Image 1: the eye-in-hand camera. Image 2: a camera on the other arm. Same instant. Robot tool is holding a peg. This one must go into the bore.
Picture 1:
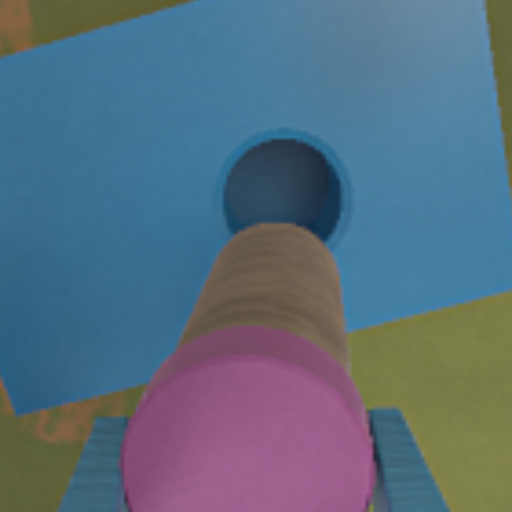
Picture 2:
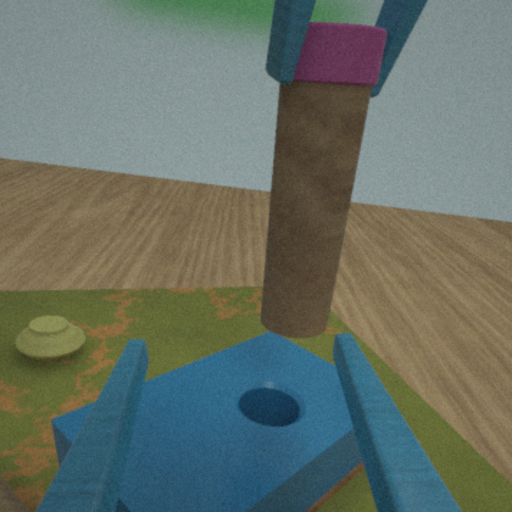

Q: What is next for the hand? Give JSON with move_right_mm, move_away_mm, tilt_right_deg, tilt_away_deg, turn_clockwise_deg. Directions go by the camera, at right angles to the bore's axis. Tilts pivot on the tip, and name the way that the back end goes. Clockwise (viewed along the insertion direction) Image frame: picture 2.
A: {"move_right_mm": -2.6, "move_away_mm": 7.6, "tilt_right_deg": 3, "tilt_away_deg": 3, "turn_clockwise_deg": 0}
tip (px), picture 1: [275, 288]
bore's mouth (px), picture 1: [282, 203]
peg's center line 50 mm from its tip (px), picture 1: [259, 391]
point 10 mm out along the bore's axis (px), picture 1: [285, 211]
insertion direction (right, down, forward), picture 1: [-0.02, -0.43, 0.90]
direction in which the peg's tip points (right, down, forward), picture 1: [0.06, -0.42, 0.91]
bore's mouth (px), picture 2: [270, 402]
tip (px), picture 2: [293, 320]
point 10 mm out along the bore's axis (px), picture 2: [274, 381]
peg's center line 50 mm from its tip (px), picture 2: [316, 148]
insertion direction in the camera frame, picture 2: [-0.12, 0.83, 0.54]
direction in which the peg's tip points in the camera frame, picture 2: [-0.05, 0.82, 0.57]
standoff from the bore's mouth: 39.9 mm
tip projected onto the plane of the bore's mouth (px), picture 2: [274, 415]
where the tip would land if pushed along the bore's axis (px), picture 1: [267, 241]
